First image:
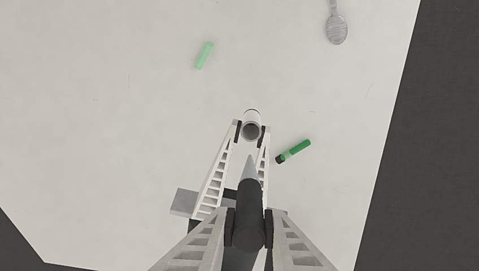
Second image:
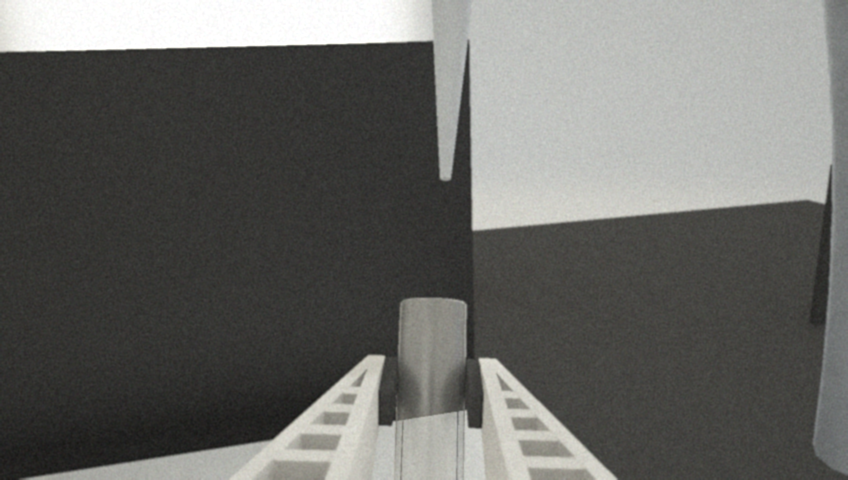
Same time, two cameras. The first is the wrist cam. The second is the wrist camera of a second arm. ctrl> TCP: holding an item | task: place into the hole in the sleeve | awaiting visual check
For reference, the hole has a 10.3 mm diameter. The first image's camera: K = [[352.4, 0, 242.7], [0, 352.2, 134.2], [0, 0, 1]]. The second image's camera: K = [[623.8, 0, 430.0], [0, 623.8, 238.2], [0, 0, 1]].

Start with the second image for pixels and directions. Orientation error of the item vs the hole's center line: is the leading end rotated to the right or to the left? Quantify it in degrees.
1 deg left
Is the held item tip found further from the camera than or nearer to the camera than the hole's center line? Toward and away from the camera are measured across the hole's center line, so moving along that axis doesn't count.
nearer
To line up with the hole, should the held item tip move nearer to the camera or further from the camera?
further
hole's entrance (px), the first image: (250, 131)
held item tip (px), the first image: (249, 156)
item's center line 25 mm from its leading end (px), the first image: (249, 171)
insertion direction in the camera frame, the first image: [0.03, -0.21, 0.98]
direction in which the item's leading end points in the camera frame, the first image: [0.02, -0.22, 0.97]
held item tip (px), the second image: (445, 178)
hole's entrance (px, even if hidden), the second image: (433, 302)
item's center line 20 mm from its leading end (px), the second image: (449, 81)
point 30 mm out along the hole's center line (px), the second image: (437, 156)
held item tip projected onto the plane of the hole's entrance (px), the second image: (442, 295)
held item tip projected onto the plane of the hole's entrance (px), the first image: (250, 146)
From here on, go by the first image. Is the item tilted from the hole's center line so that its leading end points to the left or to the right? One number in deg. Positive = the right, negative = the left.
-1
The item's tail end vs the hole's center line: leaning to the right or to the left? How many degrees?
1 deg right
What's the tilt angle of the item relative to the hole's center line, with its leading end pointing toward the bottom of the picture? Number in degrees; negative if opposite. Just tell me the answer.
-1
